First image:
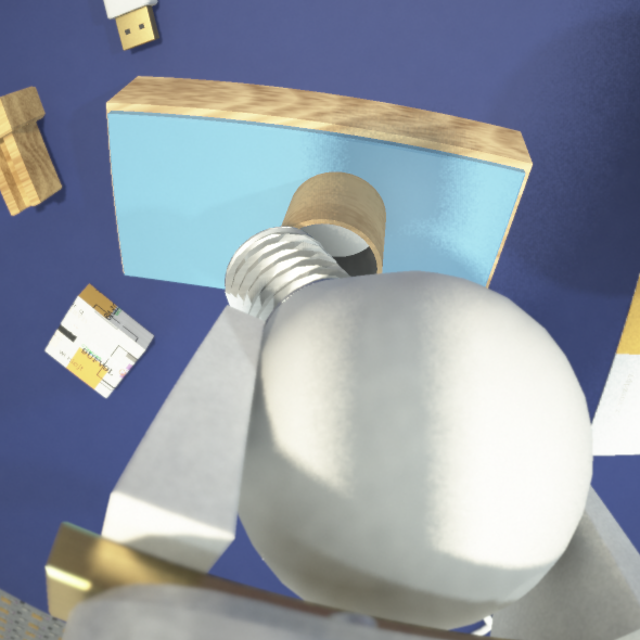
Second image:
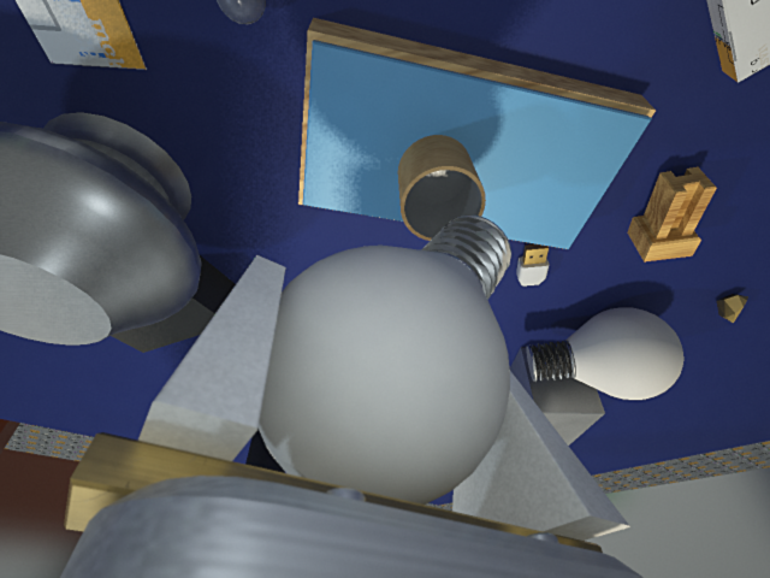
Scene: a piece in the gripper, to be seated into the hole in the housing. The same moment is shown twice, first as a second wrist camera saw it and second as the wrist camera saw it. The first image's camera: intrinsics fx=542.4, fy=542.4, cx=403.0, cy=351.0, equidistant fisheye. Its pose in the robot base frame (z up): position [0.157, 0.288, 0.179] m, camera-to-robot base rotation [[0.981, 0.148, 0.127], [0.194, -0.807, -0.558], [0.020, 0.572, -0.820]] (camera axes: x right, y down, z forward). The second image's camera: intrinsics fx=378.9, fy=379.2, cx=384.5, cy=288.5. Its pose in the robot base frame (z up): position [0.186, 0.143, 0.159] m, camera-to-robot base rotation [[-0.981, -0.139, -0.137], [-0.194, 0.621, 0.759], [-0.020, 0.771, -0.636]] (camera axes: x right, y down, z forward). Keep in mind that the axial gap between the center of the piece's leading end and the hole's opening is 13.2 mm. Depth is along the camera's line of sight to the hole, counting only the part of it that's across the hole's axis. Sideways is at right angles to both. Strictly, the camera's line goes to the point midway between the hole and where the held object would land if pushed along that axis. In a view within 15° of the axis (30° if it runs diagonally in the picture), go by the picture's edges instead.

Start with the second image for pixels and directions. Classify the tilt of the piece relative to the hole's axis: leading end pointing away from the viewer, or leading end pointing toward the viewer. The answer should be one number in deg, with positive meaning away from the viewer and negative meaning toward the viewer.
+13
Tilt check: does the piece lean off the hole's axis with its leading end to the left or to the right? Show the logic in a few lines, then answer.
Leading end at (475, 247)
50 mm back along its center line: (401, 342)
If it were straight, that would be at (513, 367)
The difference has a component of 100.8 px to the left
At about 4.0 px/mm, that's 100.8 / 4.0 = 25.2 mm
Its tail end leans asin(25.2 / 50) = 30° that way, so its leading end points to the right
Answer: right
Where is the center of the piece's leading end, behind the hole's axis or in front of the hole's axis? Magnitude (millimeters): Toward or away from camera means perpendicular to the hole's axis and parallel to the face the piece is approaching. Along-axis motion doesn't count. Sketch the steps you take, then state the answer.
The second image: leading end at (475, 247), hole at (442, 206)
The first image: leading end at (273, 272), hole at (325, 268)
Let g be the gap along the axis, d the offset away from the second image's camera, and s the offset to the right in the second image
s ≈ 6.8 mm
In the second image it looks 16.2 mm out along the axis: 0.51 g + 0.86 d - 0.04 s = 16.2
In the first image it looks 3.4 mm out along the axis: 0.58 g - 0.66 d + 0.47 s = 3.4
Solving: g = 13.2 mm, d = 11.3 mm
Answer: 11.3 mm behind
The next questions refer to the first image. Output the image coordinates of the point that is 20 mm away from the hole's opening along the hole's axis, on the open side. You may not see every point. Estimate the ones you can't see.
(315, 317)
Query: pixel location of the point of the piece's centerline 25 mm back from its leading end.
(317, 331)
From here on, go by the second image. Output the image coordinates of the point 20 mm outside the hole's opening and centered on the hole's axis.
(450, 238)
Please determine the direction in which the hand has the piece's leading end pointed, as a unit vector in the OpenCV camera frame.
[0.53, -0.56, 0.64]
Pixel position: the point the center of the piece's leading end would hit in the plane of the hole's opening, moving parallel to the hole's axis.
(468, 226)
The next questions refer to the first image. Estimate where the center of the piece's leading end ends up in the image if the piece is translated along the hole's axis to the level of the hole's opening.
(283, 242)
